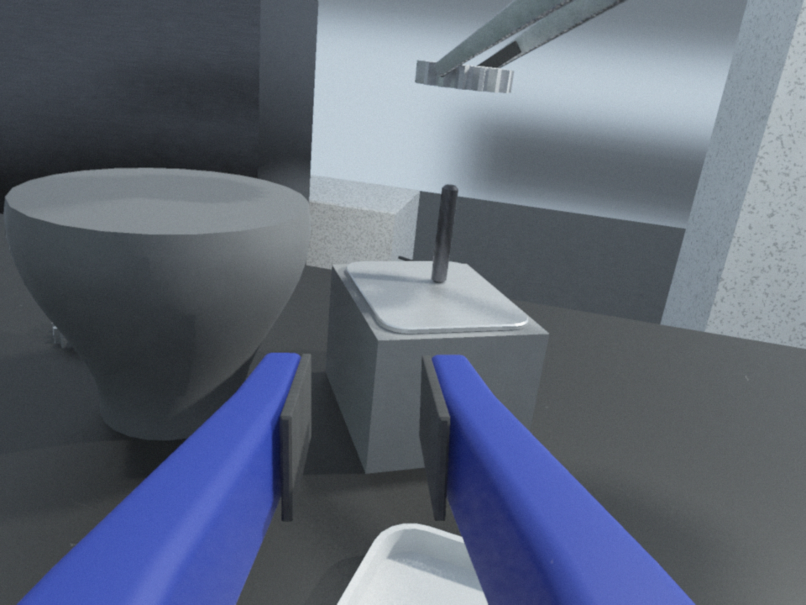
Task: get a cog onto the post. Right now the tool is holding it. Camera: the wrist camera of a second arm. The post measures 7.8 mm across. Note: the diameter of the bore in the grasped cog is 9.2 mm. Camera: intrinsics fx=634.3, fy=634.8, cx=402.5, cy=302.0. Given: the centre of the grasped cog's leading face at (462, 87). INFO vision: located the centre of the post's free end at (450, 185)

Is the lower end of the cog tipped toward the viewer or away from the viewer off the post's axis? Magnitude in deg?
0 degrees
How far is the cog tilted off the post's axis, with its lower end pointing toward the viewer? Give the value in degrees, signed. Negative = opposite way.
0
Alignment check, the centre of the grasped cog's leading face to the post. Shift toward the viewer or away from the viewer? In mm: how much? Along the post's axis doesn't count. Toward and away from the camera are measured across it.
Unclear from this view: probably between 5.0 mm toward and 6.0 mm away. A closer look or another angle would help.
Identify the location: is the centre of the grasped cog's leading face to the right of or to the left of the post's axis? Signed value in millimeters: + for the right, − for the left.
-0.2
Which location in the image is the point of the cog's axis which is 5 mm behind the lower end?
(464, 75)
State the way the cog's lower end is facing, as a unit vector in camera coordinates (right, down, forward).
[-0.10, 0.93, 0.36]
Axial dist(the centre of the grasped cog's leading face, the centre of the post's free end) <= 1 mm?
no
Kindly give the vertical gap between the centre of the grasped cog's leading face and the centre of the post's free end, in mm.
43.0
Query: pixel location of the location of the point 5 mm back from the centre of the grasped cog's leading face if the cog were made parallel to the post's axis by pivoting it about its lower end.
(464, 75)
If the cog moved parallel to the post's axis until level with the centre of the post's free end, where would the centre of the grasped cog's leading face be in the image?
(450, 185)
